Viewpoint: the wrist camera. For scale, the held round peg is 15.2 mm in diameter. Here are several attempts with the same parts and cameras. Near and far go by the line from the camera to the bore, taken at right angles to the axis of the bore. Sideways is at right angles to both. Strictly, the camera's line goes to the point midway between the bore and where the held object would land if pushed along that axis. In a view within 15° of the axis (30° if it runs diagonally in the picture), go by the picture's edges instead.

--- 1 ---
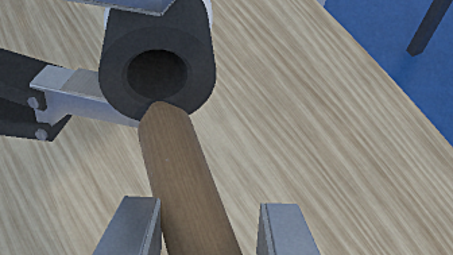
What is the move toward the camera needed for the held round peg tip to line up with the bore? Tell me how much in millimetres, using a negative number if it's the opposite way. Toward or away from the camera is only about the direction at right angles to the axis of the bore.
+9.6
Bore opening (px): (157, 77)
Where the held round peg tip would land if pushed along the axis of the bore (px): (158, 104)

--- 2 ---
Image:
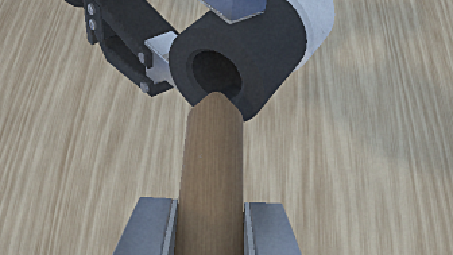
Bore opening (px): (214, 78)
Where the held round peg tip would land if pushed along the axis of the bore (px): (228, 87)

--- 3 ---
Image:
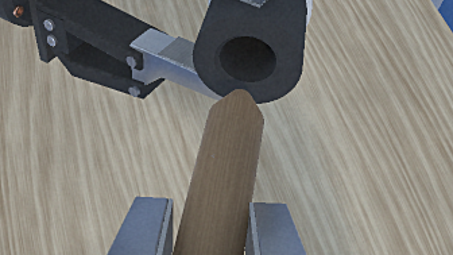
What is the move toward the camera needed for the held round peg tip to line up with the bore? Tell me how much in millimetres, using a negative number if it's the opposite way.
+2.3
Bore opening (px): (247, 62)
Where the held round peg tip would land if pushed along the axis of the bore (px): (246, 68)

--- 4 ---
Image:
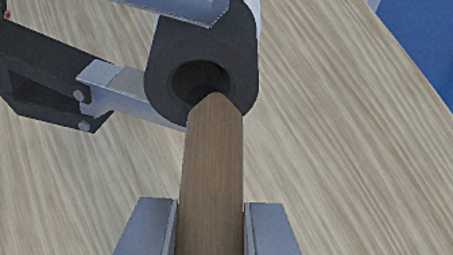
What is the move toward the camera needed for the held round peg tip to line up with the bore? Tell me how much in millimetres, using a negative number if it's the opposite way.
+2.4
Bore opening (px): (200, 87)
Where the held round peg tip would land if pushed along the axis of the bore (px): (216, 94)
